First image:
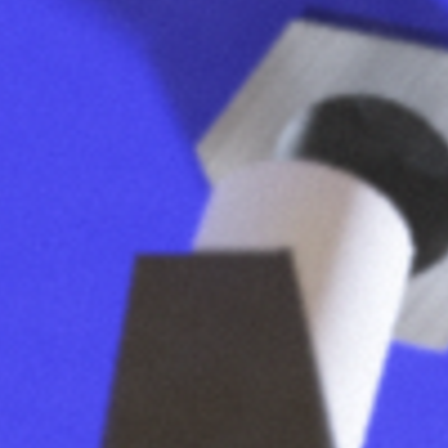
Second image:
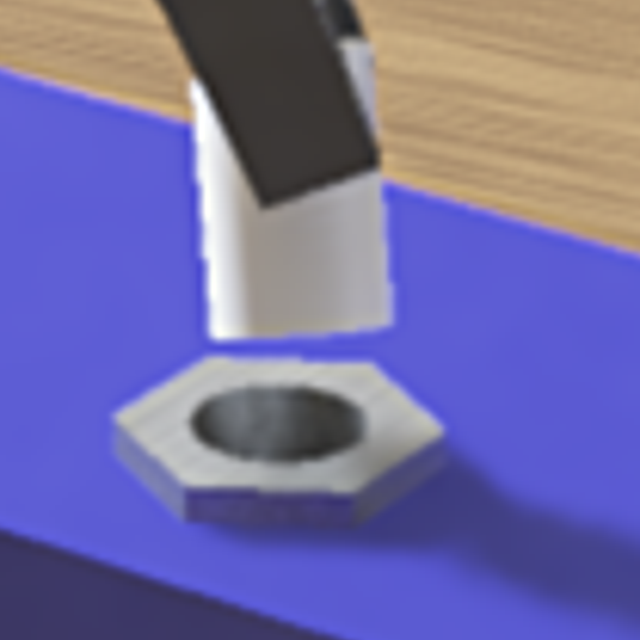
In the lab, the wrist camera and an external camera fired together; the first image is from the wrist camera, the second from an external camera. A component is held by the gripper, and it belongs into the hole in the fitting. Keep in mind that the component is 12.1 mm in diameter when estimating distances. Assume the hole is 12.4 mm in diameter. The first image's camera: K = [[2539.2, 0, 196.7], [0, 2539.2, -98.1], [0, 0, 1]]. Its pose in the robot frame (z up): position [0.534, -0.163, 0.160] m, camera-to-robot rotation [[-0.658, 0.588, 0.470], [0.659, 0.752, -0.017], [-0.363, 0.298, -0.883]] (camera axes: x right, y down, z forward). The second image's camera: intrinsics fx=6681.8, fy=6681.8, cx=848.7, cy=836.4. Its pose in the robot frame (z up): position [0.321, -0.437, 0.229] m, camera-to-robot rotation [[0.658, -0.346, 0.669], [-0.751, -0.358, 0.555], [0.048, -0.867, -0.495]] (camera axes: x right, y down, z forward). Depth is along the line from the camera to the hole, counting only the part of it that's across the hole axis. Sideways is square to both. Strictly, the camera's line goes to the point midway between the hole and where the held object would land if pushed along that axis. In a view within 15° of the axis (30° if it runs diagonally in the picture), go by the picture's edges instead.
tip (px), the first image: (307, 234)
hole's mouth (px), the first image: (369, 188)
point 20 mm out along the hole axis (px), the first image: (256, 337)
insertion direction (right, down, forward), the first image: [0.36, -0.30, 0.88]
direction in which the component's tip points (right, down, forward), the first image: [0.26, -0.63, 0.73]
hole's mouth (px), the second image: (279, 423)
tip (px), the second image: (303, 329)
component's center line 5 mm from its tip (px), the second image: (297, 255)
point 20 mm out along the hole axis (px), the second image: (281, 153)
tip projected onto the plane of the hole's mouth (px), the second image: (302, 422)
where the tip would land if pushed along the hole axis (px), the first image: (344, 186)
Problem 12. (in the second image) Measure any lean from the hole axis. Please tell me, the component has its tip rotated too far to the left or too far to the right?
Too far to the right.
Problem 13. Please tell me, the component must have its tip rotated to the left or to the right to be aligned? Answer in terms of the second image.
To the left.
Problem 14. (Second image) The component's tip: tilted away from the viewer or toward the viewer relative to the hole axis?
toward
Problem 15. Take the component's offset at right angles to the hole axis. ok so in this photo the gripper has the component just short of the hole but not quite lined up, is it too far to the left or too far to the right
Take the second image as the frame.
too far to the right
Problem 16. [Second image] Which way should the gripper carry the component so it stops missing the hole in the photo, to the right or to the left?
It should carry it to the left.
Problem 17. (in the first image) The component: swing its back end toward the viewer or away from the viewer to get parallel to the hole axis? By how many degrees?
toward, 16 deg
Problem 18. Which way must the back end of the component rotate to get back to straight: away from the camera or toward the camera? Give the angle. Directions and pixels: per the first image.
Toward the camera, 16°
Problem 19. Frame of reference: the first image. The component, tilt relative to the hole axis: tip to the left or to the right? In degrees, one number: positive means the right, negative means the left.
-15
